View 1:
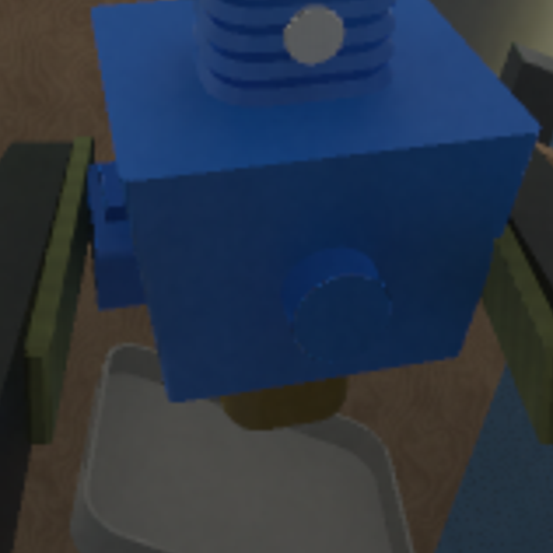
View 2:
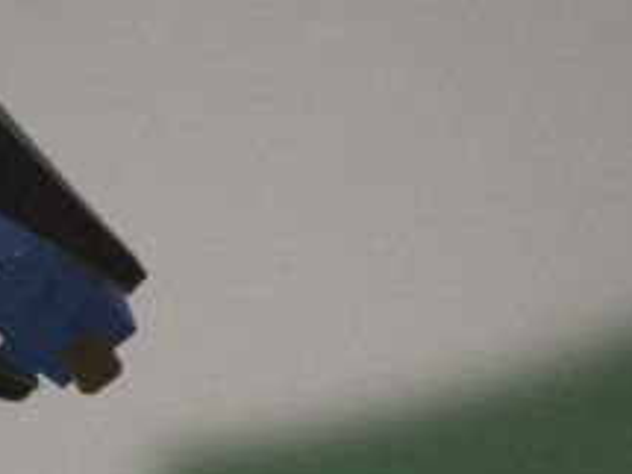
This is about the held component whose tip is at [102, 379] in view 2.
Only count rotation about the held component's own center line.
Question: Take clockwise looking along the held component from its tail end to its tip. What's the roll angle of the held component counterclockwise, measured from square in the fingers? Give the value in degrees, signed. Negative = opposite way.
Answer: 11
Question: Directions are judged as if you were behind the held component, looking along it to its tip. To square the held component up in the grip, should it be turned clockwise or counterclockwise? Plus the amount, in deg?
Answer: Clockwise, 11°
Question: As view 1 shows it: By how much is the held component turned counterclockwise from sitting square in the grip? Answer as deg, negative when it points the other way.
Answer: 11
